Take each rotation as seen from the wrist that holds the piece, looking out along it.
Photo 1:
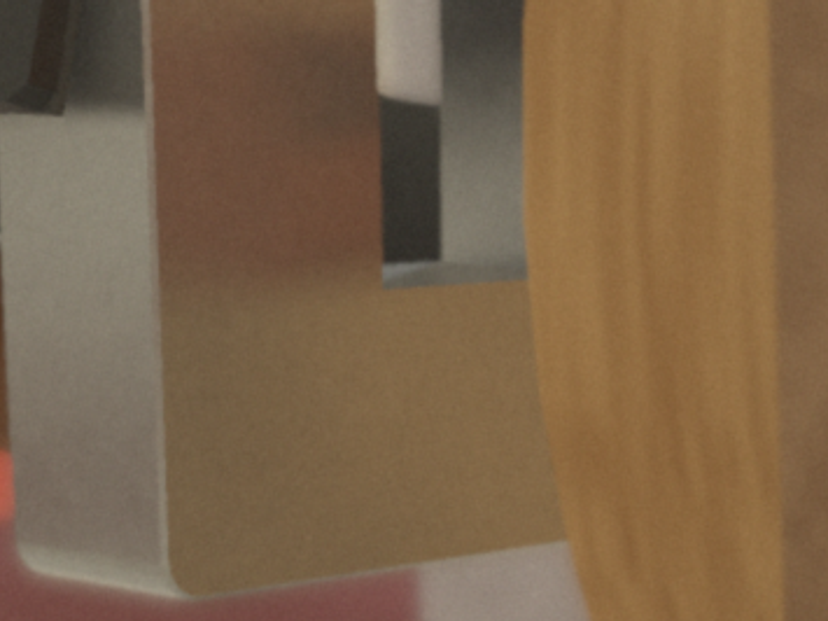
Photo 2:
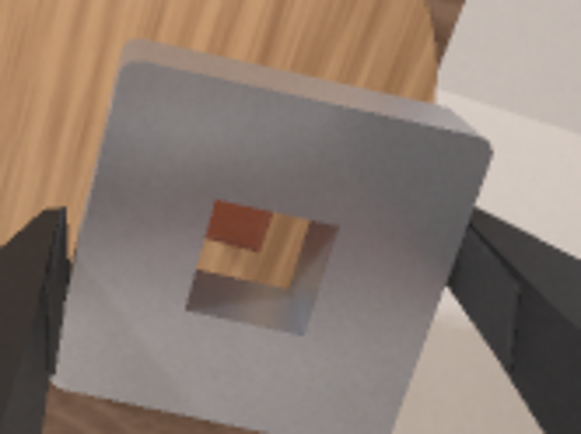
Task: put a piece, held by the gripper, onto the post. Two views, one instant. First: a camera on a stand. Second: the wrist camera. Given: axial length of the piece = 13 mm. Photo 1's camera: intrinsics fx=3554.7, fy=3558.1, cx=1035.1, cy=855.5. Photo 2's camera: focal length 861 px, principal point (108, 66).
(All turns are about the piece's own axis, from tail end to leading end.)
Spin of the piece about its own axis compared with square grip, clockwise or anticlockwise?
clockwise
